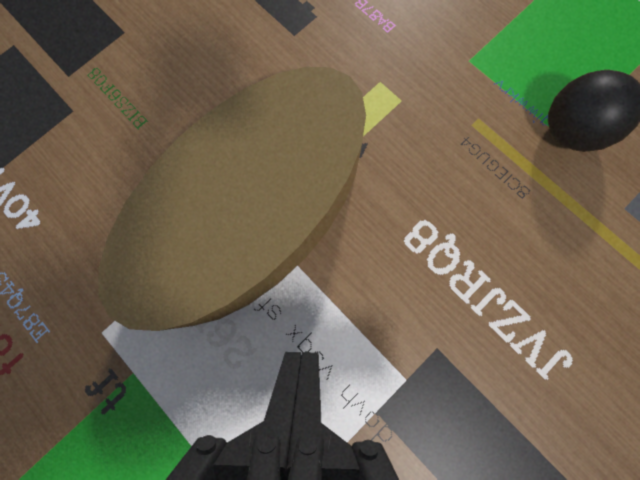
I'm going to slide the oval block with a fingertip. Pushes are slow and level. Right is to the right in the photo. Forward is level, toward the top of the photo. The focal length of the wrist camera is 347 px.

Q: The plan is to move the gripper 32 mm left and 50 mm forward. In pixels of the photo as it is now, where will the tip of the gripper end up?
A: (224, 238)

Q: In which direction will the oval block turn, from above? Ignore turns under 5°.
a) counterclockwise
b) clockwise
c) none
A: b
